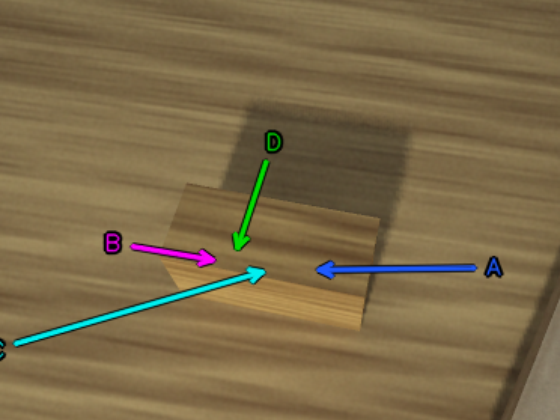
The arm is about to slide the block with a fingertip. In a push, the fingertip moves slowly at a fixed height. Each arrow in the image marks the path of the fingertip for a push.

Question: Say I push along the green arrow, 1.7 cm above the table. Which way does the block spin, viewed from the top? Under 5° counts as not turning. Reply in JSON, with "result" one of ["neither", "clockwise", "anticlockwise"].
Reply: {"result": "anticlockwise"}
